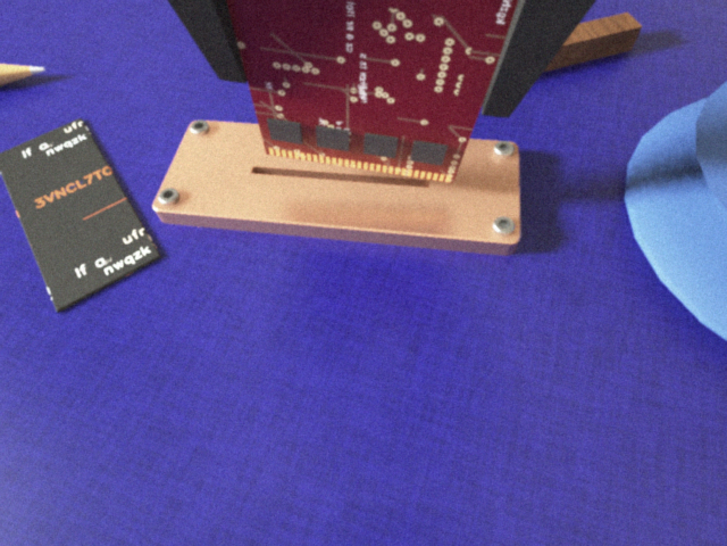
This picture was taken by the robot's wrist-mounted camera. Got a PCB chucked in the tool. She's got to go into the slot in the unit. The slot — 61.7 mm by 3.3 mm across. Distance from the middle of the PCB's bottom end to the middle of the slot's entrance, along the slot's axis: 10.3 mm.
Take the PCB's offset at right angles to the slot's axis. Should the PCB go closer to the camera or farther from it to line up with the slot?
Farther

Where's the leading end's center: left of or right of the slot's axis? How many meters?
Right, 0.0072 m

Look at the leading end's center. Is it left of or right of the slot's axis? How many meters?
Right, 0.0072 m

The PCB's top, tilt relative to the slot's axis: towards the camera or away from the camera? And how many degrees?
Towards, 11°

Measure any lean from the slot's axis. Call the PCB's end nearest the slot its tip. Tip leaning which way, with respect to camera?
Away from the camera.

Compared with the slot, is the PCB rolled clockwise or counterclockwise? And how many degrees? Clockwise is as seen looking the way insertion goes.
Clockwise, 1°

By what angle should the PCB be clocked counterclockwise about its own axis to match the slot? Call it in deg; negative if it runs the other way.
1

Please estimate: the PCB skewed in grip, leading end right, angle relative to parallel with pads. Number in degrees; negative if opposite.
-2

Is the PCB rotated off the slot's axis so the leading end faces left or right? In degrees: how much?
Left, 3°

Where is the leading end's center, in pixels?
(359, 166)

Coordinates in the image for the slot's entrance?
(338, 176)

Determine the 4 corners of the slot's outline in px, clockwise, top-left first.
(253, 166), (429, 180), (429, 187), (250, 173)

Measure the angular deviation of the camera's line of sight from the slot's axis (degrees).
43°

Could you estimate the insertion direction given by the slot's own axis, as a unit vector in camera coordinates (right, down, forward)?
[0.05, 0.52, 0.85]

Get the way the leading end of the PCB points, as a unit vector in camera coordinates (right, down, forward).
[-0.03, 0.36, 0.93]

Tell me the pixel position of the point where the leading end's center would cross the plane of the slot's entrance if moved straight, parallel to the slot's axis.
(361, 188)
